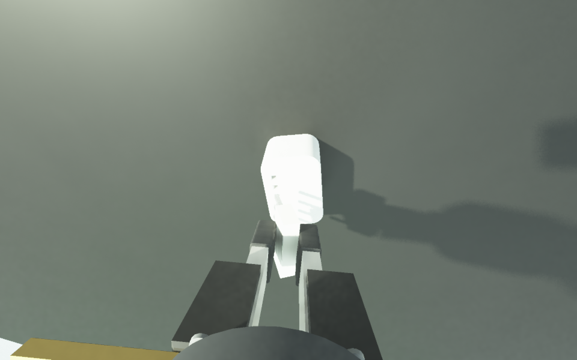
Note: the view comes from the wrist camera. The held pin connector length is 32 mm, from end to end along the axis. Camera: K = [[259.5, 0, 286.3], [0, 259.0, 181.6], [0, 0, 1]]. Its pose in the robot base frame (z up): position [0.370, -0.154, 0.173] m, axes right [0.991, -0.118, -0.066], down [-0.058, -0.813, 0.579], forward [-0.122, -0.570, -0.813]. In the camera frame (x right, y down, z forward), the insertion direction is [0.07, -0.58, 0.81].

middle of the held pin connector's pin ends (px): (275, 215)
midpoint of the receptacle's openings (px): (277, 196)
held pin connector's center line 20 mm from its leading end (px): (283, 237)
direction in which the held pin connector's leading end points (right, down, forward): [-0.28, -0.52, 0.80]
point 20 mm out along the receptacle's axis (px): (274, 216)
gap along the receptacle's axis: 17 mm
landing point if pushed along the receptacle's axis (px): (277, 199)
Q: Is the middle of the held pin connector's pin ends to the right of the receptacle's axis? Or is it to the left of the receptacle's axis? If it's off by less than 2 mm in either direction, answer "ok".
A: ok
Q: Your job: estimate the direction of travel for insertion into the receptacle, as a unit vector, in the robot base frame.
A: [0.00, 0.00, -1.00]
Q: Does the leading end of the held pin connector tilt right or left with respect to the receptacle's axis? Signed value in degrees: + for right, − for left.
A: -20
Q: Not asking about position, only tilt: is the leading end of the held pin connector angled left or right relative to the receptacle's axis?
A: left
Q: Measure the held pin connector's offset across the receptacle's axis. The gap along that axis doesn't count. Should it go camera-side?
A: Yes.
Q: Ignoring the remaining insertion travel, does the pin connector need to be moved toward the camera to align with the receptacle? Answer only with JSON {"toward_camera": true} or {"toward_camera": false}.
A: {"toward_camera": true}
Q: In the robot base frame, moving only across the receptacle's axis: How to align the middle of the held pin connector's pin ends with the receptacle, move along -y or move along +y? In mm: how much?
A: 2 mm +y
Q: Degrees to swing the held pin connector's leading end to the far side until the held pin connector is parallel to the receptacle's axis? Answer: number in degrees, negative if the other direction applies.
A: -5
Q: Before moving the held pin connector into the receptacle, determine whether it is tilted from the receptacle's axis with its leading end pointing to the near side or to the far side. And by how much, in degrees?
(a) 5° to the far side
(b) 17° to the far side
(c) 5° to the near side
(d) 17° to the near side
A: a
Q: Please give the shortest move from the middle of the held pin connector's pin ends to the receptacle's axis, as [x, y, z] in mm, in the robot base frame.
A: [0.0, 2.3, 0.0]
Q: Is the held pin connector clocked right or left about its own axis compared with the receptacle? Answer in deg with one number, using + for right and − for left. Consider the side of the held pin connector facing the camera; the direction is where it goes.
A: 10
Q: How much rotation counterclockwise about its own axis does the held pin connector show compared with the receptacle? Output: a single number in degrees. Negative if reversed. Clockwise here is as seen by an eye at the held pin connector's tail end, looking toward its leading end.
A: -10
